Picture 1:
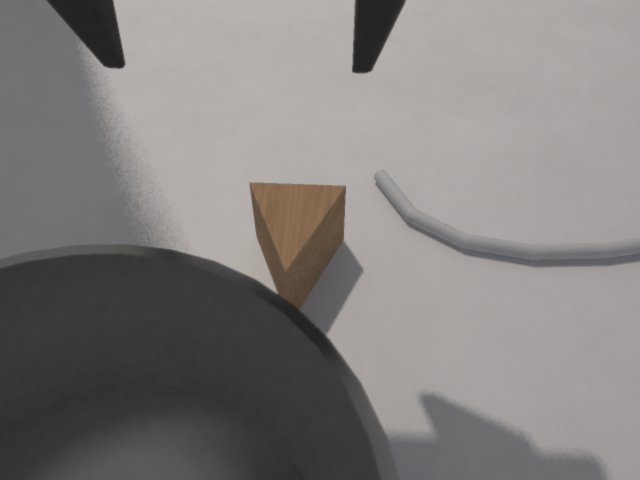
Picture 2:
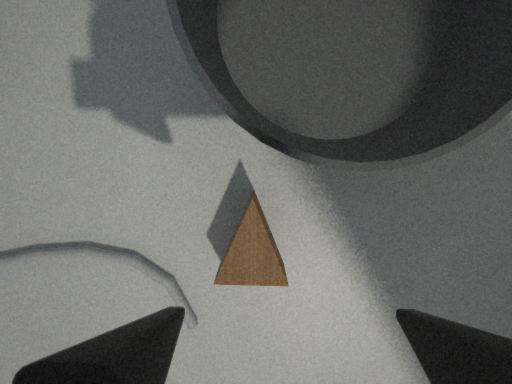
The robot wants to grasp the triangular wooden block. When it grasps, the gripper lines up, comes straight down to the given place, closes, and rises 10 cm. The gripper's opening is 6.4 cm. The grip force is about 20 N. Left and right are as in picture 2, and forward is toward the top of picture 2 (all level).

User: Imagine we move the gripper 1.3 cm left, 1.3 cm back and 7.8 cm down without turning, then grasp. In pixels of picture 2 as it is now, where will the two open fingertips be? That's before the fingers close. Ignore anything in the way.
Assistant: [194, 257] and [309, 258]

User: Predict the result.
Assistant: It's held firmly, and lifts cleanly.

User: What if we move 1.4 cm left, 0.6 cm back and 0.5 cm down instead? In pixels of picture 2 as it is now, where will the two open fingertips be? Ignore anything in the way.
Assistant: [144, 322] and [343, 324]

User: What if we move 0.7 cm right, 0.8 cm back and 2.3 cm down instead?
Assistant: [218, 298] and [386, 300]

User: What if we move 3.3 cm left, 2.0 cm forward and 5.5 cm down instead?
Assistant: [139, 209] and [276, 210]
